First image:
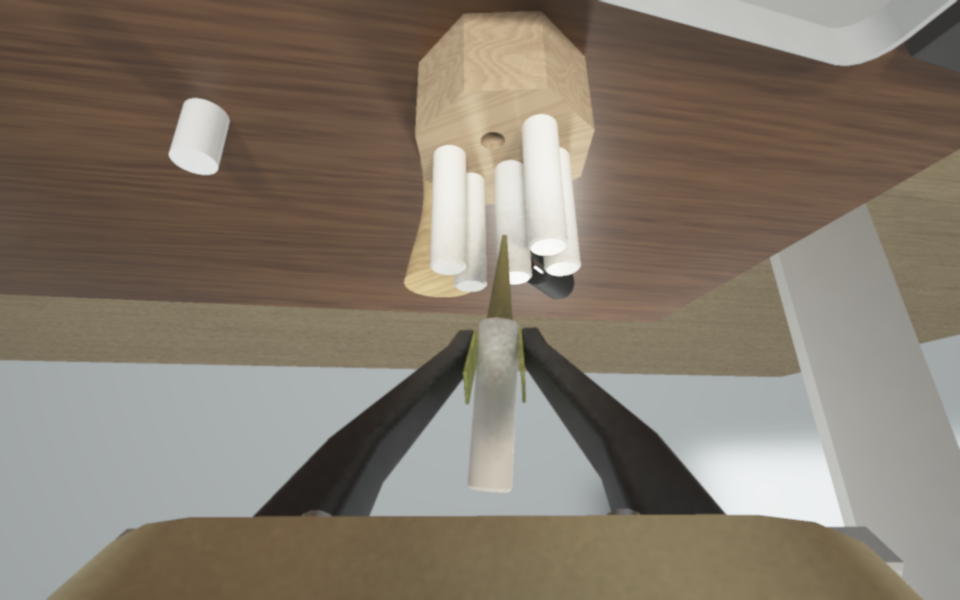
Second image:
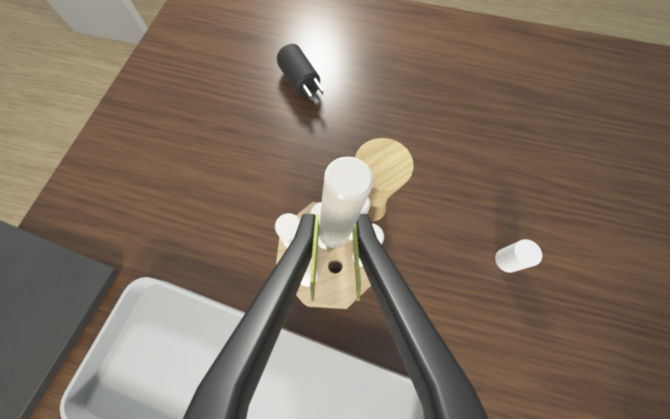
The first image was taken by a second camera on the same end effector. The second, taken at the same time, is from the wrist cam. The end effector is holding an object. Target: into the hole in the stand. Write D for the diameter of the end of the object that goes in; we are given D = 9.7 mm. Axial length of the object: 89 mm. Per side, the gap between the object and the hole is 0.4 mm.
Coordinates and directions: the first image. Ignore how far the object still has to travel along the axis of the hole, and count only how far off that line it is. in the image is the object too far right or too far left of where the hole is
too far right
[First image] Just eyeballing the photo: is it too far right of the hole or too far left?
It's too far right.
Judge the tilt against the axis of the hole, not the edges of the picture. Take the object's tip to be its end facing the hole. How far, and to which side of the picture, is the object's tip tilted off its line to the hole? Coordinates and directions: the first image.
5° to the right
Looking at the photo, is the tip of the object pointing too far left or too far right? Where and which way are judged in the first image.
It's pointing too far right.
